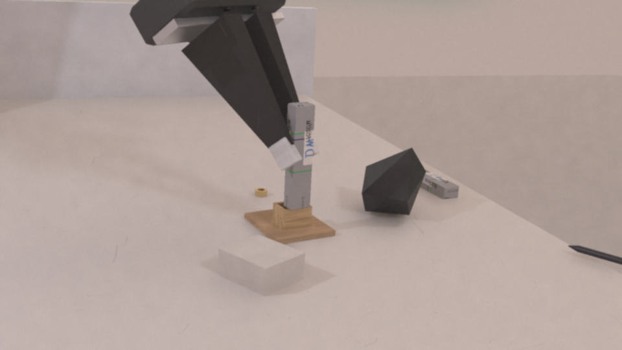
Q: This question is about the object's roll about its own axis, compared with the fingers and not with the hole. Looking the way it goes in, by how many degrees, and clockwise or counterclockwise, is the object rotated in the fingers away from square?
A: It's rotated 27° clockwise away from square.
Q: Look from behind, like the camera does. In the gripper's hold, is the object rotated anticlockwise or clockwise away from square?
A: It's rotated clockwise by 27 degrees.
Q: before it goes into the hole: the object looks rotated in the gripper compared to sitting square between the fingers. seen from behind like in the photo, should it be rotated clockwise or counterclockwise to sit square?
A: counterclockwise
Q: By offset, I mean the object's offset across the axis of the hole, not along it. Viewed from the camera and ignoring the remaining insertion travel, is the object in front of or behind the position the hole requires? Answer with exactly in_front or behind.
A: in_front
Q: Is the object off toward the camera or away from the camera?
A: toward the camera
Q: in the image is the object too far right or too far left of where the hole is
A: too far right
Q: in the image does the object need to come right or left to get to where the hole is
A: left
